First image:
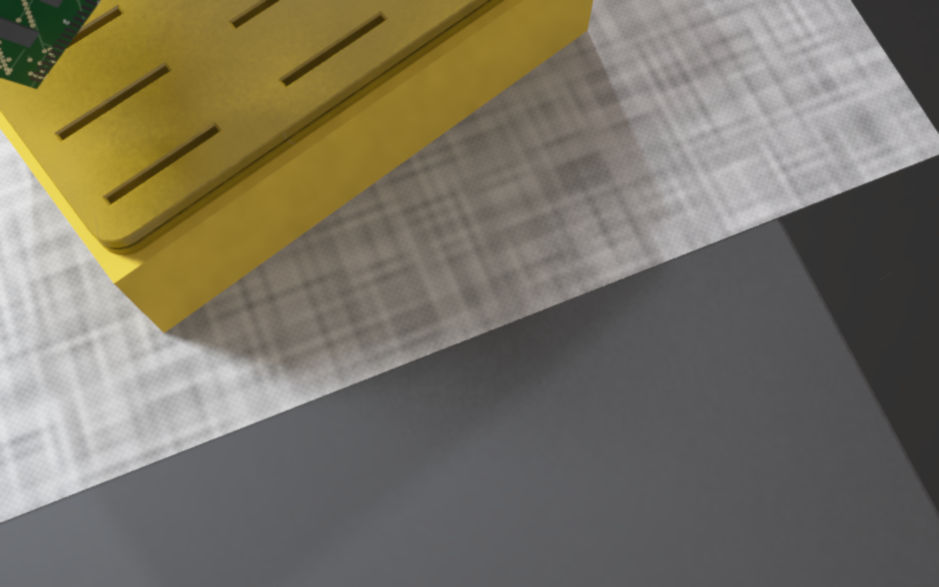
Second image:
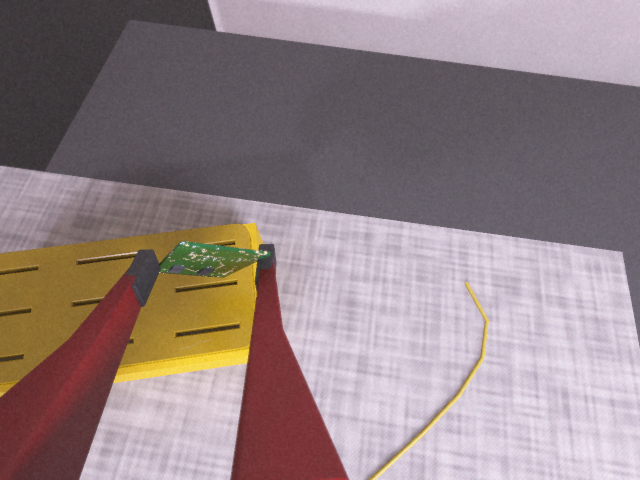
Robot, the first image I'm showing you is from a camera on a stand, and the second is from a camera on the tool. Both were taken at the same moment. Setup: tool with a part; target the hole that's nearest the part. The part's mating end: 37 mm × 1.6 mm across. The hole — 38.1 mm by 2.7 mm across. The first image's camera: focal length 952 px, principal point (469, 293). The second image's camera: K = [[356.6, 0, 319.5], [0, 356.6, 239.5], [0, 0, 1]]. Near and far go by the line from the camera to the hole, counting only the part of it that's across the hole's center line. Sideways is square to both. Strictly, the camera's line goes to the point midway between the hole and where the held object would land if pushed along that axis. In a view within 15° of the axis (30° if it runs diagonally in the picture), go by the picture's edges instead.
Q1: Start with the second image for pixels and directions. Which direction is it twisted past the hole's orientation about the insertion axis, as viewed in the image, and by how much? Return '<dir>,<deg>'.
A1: clockwise,5
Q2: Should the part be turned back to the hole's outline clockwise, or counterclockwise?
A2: counterclockwise
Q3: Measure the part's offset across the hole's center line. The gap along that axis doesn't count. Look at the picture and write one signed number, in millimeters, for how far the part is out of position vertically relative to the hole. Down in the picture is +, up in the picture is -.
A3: +2 mm
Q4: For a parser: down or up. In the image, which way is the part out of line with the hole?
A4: down
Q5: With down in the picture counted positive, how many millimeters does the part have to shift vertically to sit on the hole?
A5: -2 mm
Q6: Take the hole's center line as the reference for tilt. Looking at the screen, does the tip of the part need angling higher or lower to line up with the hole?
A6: Lower
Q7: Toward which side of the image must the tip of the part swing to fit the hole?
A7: Right
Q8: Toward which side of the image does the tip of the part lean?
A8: Left
